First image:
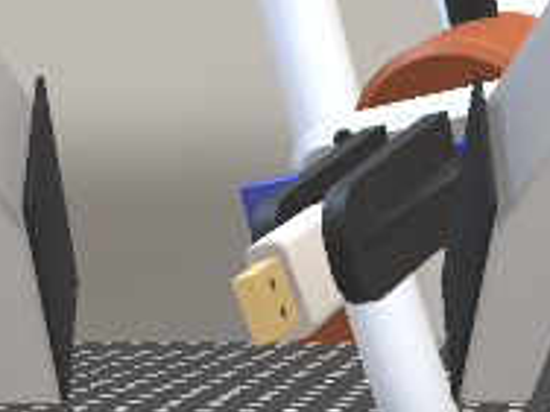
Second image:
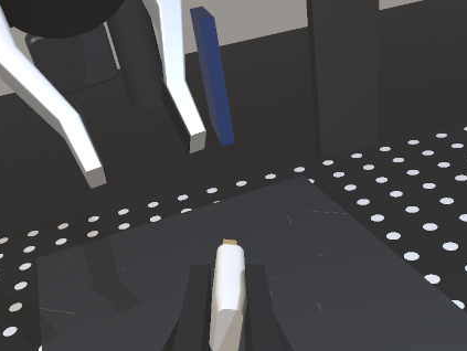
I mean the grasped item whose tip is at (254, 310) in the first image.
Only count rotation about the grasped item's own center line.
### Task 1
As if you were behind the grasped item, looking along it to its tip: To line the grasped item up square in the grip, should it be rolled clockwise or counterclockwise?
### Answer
Counterclockwise
